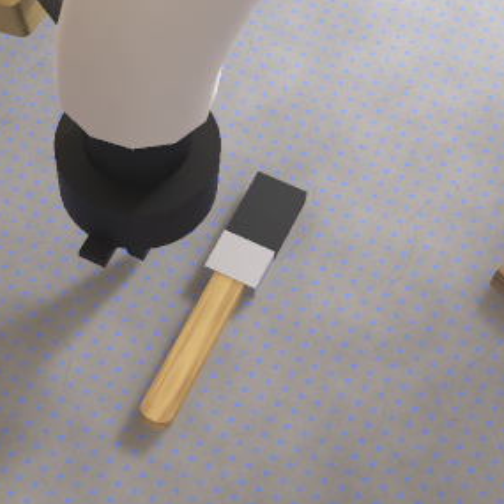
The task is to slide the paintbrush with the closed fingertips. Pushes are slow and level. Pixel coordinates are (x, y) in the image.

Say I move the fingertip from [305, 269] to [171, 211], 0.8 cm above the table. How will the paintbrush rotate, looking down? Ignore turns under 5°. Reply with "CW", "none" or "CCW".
CCW

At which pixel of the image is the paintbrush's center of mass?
[227, 285]

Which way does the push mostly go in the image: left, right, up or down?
left
